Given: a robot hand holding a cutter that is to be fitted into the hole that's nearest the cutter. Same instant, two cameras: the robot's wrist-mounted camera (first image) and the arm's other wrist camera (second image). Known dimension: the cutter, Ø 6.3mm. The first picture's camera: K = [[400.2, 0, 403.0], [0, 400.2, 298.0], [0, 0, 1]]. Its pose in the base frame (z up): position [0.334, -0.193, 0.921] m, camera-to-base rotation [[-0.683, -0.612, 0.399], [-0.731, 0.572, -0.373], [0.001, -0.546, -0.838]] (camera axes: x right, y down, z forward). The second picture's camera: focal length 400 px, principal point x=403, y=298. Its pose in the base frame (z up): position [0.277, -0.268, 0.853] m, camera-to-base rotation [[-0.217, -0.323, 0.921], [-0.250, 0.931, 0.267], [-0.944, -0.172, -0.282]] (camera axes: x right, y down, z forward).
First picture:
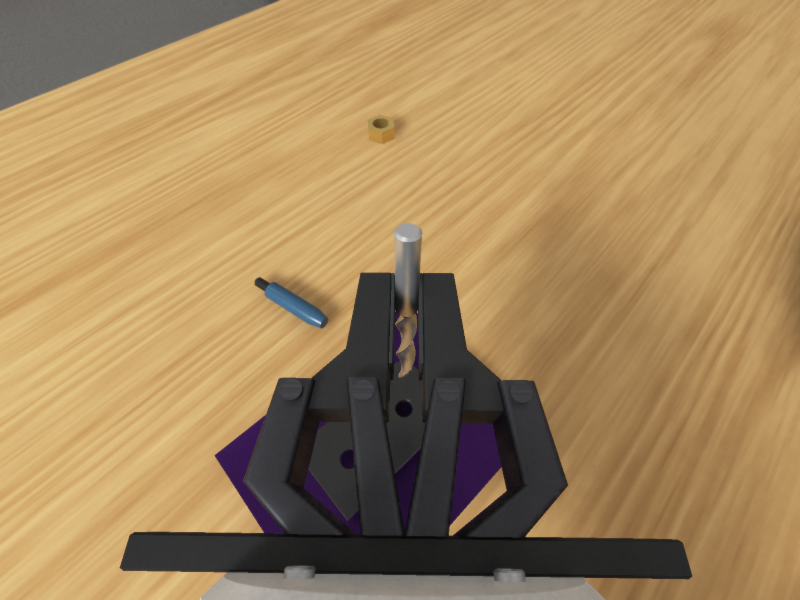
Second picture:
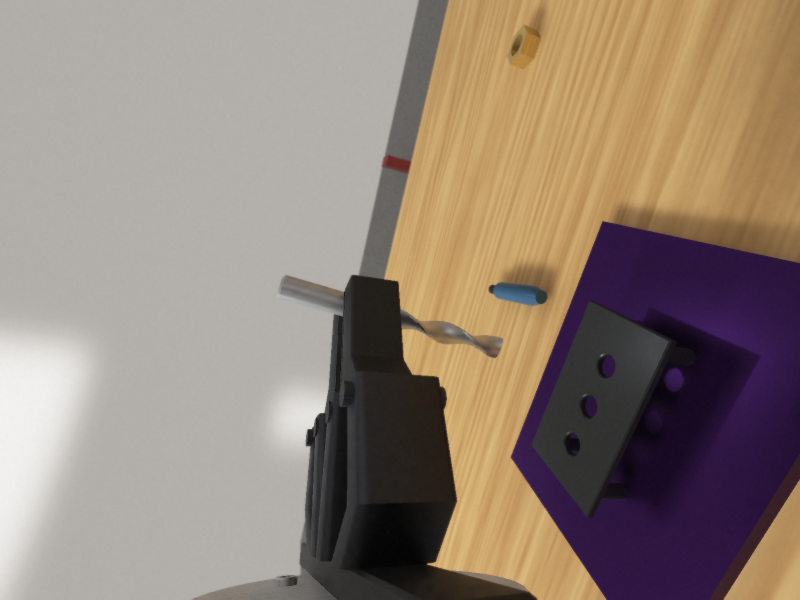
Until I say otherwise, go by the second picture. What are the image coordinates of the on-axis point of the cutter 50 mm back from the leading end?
x=328, y=299
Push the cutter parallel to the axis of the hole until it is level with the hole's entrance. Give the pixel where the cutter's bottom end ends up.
x=605, y=365
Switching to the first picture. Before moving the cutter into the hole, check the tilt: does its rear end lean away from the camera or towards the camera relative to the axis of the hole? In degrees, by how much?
away, 7 degrees
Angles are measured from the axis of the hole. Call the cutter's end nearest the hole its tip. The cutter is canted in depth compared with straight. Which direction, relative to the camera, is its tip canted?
Toward the camera
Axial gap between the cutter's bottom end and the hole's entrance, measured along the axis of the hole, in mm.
39 mm
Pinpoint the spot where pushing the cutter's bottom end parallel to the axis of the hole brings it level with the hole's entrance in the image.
x=404, y=407
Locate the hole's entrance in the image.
x=404, y=407
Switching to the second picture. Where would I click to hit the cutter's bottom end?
x=498, y=348
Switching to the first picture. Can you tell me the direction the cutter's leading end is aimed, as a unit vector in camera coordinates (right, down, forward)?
[-0.01, 0.64, 0.77]
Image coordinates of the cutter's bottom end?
x=405, y=371
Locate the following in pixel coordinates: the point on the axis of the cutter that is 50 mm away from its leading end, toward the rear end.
x=407, y=269
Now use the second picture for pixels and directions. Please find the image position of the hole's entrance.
x=605, y=365
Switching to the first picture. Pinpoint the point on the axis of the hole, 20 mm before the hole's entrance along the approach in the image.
x=404, y=391
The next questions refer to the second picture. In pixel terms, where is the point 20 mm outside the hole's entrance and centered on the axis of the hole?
x=552, y=357
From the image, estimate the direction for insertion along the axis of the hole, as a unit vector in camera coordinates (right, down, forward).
[0.94, 0.17, 0.28]
